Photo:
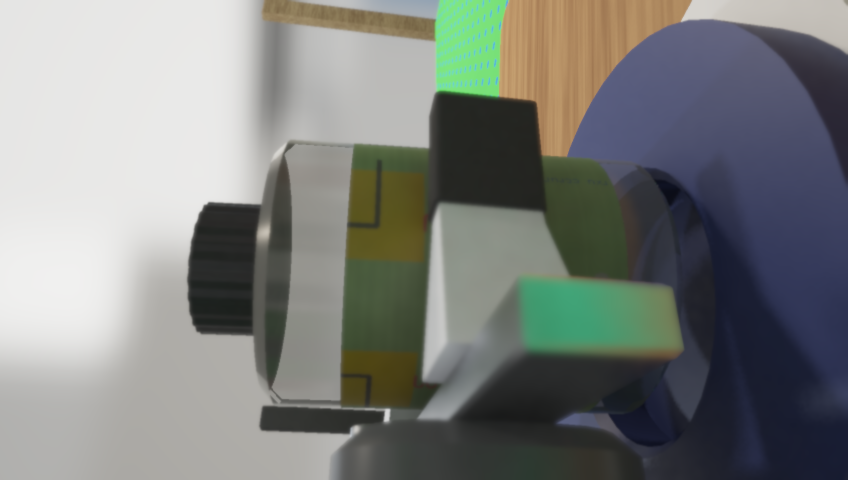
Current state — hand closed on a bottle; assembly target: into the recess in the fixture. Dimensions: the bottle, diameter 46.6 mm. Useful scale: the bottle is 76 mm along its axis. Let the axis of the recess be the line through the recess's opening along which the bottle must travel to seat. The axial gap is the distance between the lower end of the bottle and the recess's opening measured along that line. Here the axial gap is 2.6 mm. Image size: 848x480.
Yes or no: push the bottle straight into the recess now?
No. Shift the bottle 4 mm toward the bottom of the picture and 2 mm to the far side. Then push it straight in.
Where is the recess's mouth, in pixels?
[629, 308]
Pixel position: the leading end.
[623, 285]
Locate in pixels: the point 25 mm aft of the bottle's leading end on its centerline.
[492, 279]
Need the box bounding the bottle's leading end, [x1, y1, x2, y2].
[583, 173, 682, 402]
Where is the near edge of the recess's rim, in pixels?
[707, 317]
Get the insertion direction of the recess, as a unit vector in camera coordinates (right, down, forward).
[0.99, 0.08, 0.12]
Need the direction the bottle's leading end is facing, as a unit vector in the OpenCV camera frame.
[0.99, 0.05, 0.09]
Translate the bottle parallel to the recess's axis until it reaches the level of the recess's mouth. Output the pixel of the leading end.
[636, 286]
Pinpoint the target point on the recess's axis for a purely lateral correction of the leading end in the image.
[616, 307]
